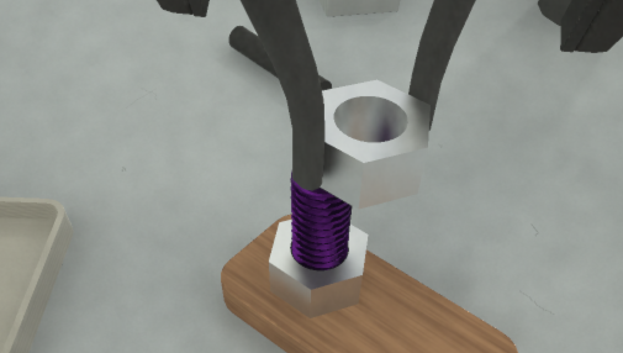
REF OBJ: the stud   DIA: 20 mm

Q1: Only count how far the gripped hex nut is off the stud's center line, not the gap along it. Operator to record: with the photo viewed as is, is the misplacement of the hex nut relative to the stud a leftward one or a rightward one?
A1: Rightward
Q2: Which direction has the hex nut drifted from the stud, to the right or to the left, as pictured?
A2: It has drifted to the right.
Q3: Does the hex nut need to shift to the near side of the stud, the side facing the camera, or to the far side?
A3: near
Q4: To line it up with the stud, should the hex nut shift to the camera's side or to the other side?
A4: the camera's side
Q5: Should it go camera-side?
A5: Yes.
